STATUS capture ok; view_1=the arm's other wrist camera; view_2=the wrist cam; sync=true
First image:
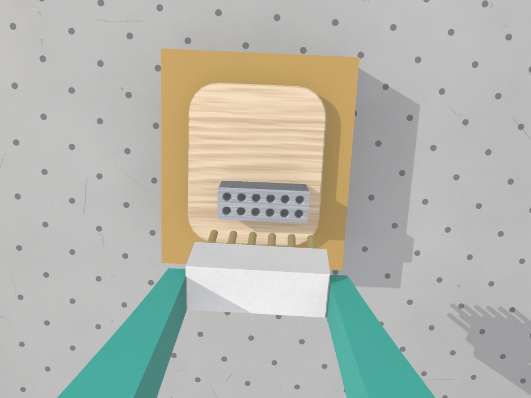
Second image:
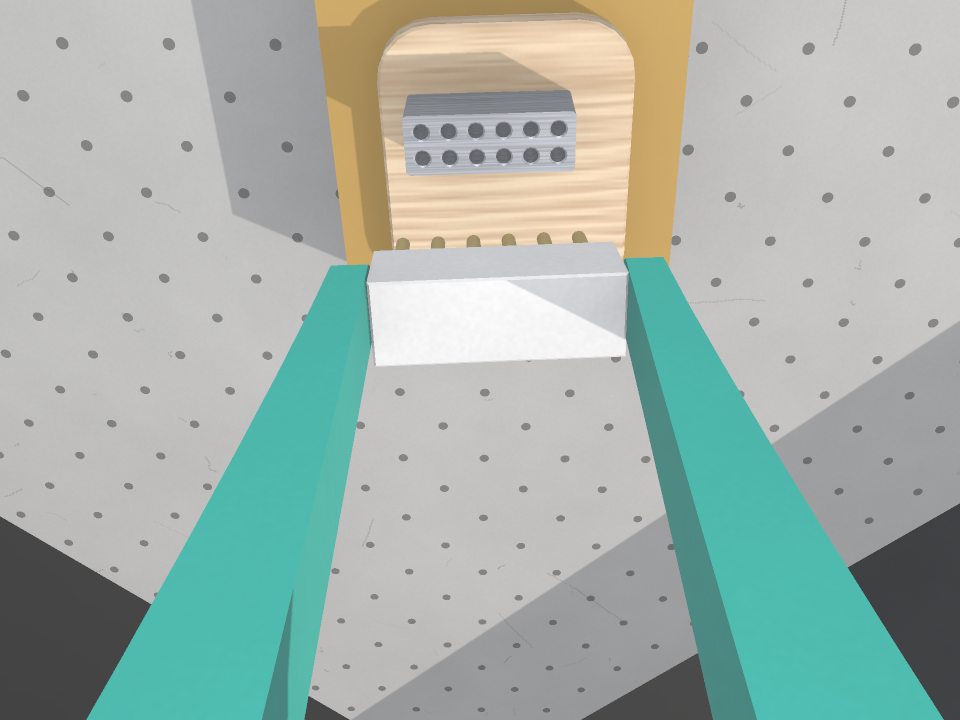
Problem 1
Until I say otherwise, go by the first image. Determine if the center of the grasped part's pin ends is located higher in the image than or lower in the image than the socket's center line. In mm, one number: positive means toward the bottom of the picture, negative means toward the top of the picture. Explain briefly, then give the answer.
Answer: Leading end at (262, 244), socket at (263, 205)
Gap along the axis ≈ 44.9 mm
Pushed straight in, it lands at (263, 204)
Its miss has a component of 0.7 px toward the top of the picture
Scale that way ≈ 2.78 px/mm
Offset = 0.7 / 2.78 = 0.3 mm
=> -0.3
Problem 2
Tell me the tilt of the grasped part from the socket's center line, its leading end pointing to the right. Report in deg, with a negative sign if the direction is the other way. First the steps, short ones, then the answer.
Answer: Leading end at (262, 244)
20 mm back along its center line: (257, 283)
If it were straight, that would be at (261, 271)
The difference has a component of 3.7 px to the left
At about 4.41 px/mm, that's 3.7 / 4.41 = 0.8 mm
Its back end leans asin(0.8 / 20) = 2° that way, so its leading end points to the right
=> 2
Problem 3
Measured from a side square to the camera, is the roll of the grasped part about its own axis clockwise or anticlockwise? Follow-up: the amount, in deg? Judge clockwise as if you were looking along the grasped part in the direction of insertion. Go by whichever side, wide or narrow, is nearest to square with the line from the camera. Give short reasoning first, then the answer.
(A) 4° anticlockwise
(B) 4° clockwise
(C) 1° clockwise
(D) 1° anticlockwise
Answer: Across its leading end, its midline runs from (214, 241) to (310, 247)
Square to the camera, that would run from (214, 239) to (310, 249)
So it's rolled about 4° anticlockwise
=> A
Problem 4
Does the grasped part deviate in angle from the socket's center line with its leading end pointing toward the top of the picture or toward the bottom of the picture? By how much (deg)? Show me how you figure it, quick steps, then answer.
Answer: Leading end at (262, 244)
20 mm back along its center line: (257, 283)
If it were straight, that would be at (261, 271)
The difference has a component of 12.4 px toward the bottom of the picture
At about 4.15 px/mm, that's 12.4 / 4.15 = 3.0 mm
Its back end leans asin(3.0 / 20) = 9° that way, so its leading end points toward the top of the picture
=> 9° up
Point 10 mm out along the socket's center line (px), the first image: (263, 212)
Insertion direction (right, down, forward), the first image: [0.00, -0.22, 0.98]
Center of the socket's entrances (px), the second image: (489, 144)
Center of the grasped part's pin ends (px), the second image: (491, 257)
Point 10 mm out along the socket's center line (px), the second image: (490, 164)
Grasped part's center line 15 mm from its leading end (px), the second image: (495, 294)
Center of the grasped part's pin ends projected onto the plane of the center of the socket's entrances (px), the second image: (489, 145)
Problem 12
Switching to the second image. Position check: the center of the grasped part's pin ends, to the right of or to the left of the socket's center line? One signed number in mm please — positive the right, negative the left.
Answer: 0.0
